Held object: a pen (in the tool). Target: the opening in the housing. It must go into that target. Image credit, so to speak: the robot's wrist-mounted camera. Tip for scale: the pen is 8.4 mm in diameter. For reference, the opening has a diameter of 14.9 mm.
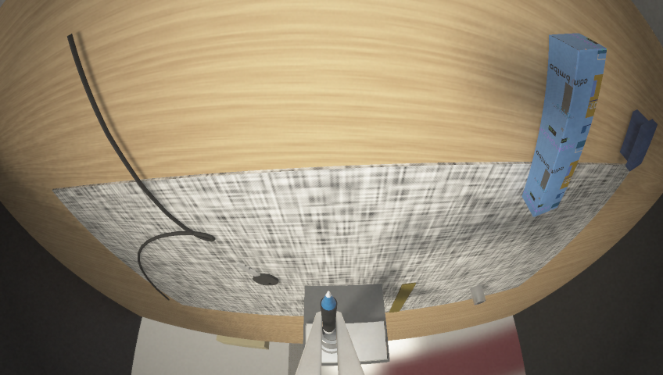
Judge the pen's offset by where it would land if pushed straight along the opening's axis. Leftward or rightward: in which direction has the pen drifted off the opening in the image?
Leftward
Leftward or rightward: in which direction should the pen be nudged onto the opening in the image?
Rightward
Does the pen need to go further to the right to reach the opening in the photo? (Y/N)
Y
